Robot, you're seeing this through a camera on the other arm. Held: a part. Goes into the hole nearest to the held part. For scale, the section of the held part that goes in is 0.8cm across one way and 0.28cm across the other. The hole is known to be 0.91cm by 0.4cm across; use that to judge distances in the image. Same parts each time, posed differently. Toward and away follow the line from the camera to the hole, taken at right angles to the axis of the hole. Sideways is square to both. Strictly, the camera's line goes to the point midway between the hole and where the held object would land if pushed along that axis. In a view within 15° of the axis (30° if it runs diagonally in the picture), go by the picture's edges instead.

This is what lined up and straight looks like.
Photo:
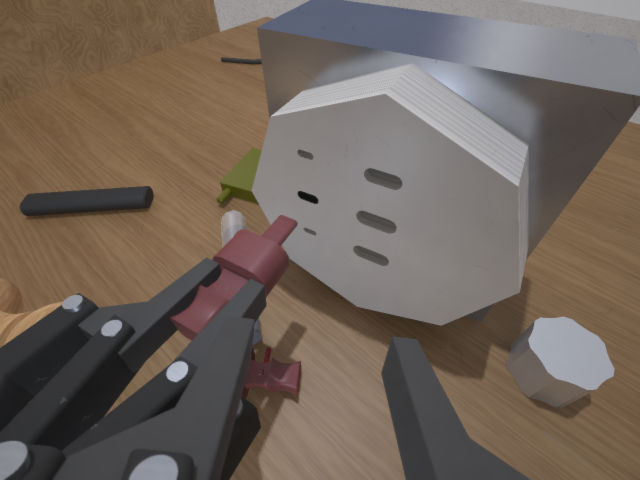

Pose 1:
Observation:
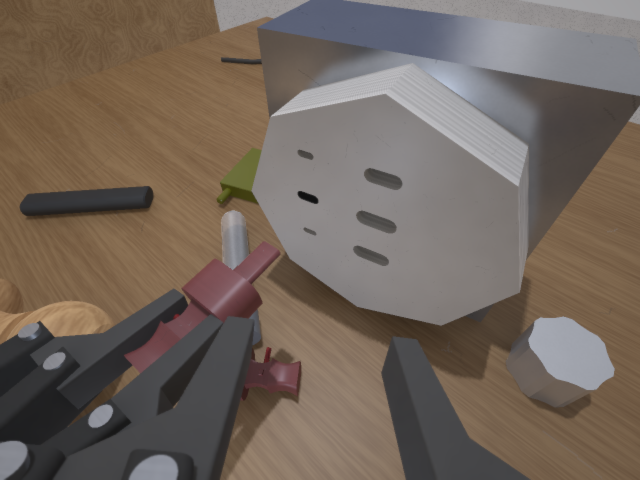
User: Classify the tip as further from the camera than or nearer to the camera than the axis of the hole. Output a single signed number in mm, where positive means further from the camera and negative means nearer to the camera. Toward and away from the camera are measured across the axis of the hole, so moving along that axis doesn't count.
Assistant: -2
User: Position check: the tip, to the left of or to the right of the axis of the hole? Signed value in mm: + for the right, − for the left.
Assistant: 2
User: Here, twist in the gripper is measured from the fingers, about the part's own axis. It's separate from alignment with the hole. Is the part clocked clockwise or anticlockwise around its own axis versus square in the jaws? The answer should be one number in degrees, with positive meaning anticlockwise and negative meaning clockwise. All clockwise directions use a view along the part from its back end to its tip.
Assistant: -6
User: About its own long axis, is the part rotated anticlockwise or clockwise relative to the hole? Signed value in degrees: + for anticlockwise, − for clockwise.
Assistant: 0
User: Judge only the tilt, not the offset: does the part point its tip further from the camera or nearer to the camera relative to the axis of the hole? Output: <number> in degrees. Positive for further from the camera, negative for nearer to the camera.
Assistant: -8
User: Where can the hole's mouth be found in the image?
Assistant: (307, 197)
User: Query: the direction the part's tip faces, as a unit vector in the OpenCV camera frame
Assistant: [0.61, -0.65, 0.45]
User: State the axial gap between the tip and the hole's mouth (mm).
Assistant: 28 mm

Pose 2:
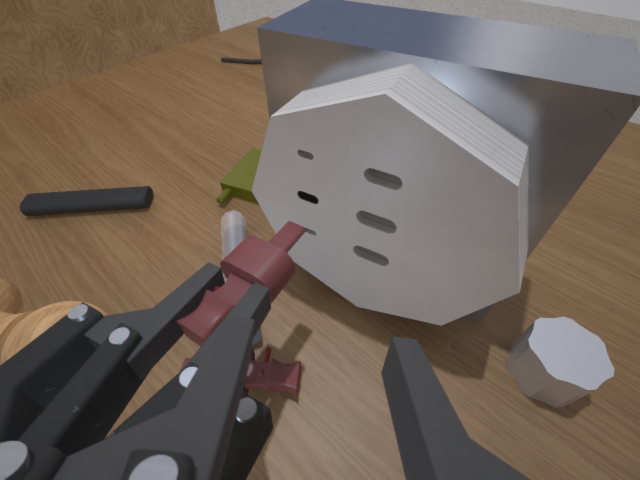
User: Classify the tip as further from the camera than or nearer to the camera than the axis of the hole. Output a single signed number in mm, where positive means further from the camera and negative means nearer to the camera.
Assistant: 0
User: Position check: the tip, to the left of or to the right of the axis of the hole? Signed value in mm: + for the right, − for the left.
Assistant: 4
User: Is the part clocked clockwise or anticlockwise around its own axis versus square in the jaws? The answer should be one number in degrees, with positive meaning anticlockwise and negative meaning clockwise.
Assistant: 1
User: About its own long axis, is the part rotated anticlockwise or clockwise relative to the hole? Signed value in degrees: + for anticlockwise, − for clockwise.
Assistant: 1
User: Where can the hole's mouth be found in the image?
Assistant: (307, 197)
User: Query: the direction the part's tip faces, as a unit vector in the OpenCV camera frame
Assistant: [0.52, -0.65, 0.55]
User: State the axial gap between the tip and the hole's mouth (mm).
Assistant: 13 mm
